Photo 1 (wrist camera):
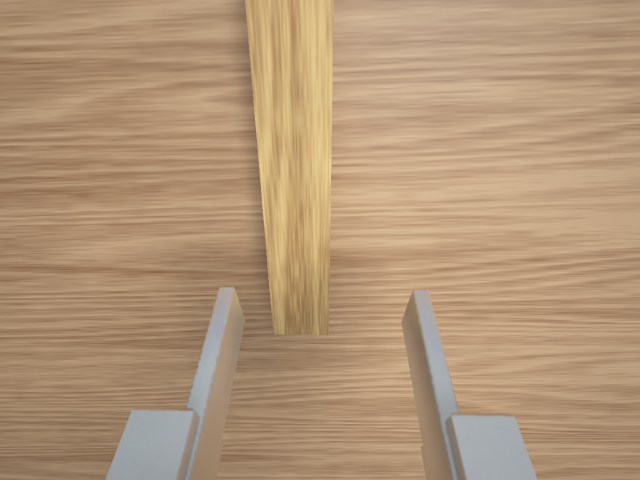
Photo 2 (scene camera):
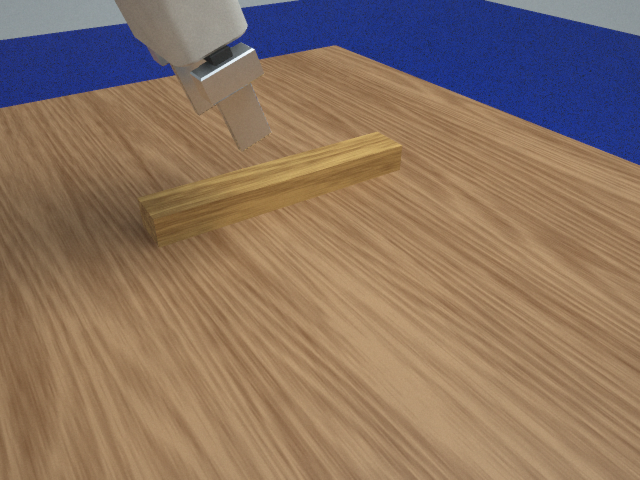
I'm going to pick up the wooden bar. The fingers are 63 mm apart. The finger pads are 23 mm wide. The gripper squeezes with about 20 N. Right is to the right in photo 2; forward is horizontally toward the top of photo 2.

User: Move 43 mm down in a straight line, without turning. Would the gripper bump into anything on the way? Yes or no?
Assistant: No
